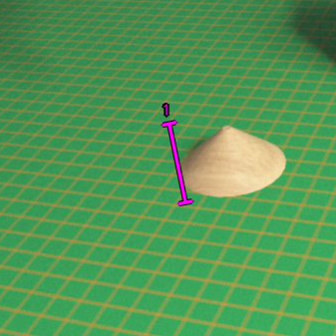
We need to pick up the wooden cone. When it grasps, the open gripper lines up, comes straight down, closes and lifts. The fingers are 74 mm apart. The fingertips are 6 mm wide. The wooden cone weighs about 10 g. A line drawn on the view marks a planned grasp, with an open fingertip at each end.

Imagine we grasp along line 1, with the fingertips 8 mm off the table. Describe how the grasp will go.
The fingers miss it, and close on air.
